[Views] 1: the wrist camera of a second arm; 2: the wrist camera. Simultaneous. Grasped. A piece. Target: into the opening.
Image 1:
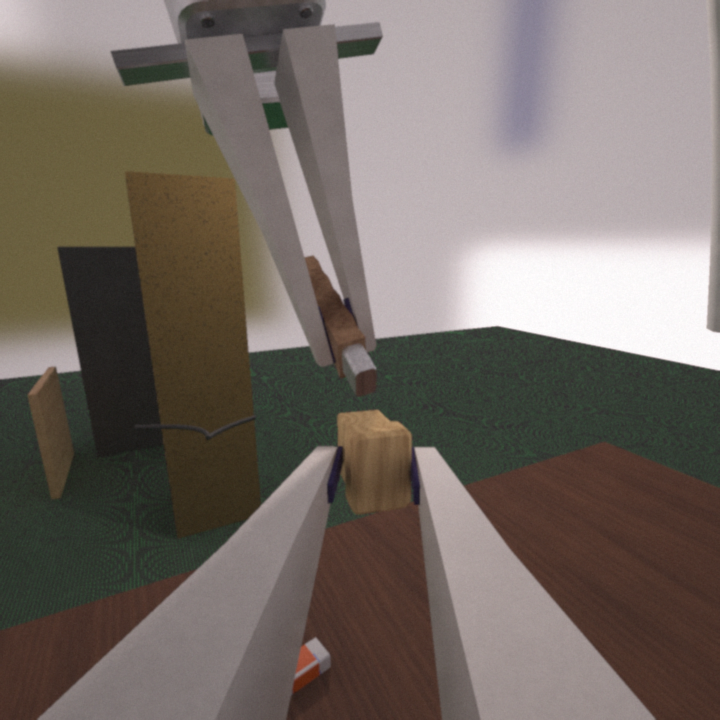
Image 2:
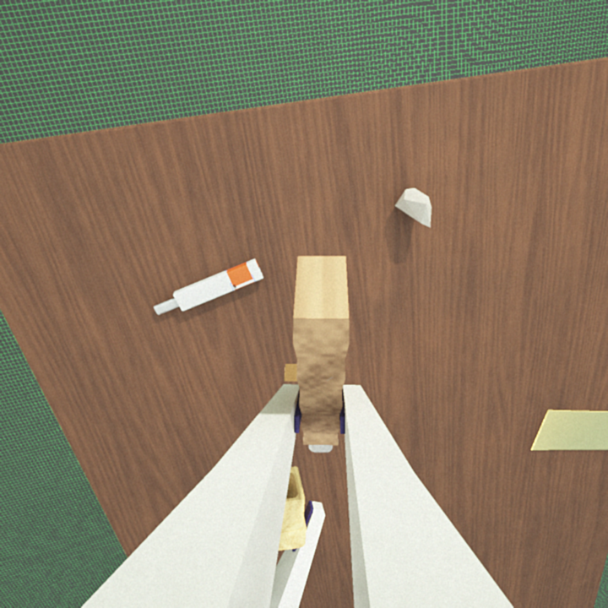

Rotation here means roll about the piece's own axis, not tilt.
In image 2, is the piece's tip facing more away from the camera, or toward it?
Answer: Away
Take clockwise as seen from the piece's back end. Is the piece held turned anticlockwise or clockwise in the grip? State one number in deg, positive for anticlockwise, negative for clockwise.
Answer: +1
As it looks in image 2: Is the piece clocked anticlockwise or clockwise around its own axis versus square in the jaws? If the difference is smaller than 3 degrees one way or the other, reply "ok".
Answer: ok
